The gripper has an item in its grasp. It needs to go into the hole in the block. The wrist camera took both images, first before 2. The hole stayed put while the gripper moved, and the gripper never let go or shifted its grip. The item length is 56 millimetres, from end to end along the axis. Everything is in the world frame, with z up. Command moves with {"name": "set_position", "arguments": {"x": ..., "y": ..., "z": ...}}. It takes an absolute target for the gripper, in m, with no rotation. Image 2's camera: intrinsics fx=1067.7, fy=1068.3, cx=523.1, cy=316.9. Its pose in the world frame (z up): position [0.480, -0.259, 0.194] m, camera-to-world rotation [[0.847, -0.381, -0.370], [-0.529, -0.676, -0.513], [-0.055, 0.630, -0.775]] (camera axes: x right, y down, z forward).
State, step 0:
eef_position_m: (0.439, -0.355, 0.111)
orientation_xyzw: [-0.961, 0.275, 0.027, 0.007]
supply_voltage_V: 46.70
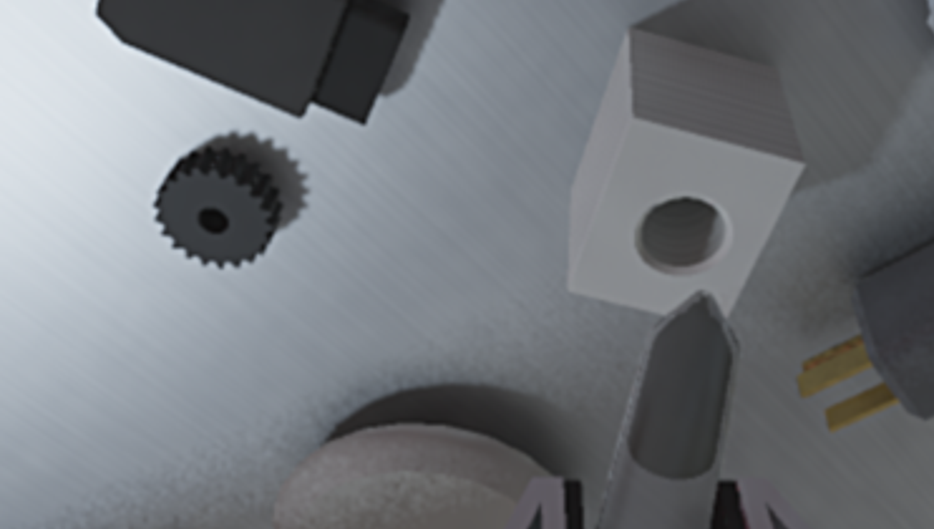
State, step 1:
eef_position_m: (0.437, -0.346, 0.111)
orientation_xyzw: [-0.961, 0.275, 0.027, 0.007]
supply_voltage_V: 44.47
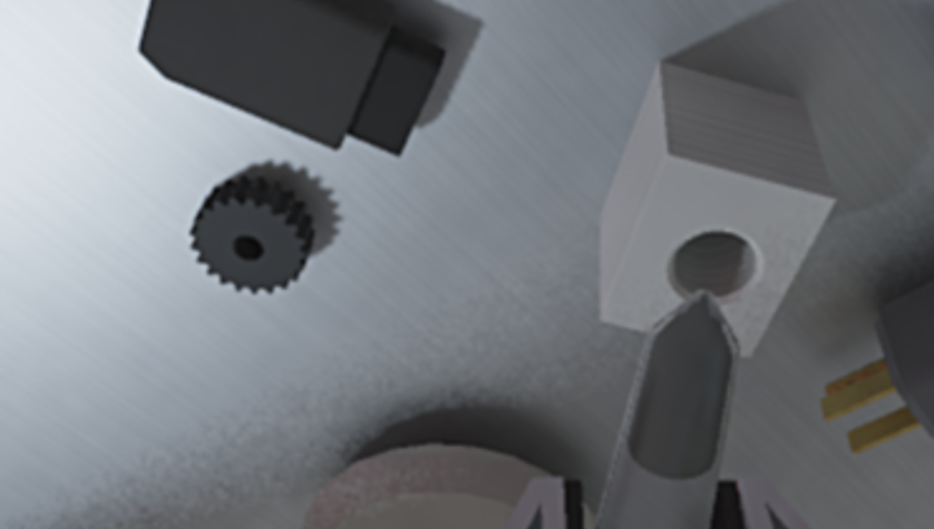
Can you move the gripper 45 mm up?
{"name": "set_position", "arguments": {"x": 0.437, "y": -0.346, "z": 0.156}}
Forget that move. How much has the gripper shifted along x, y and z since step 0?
(-0.002, 0.009, 0.000)
